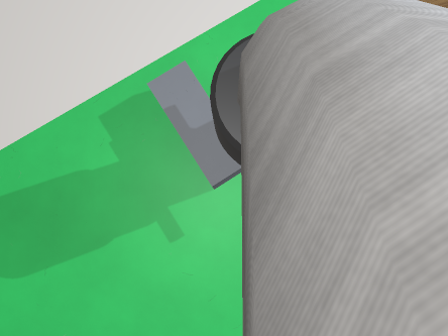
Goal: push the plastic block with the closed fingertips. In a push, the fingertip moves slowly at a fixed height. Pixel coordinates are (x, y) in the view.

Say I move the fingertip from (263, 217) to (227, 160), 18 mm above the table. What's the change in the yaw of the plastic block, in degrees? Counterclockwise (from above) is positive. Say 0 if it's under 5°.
0
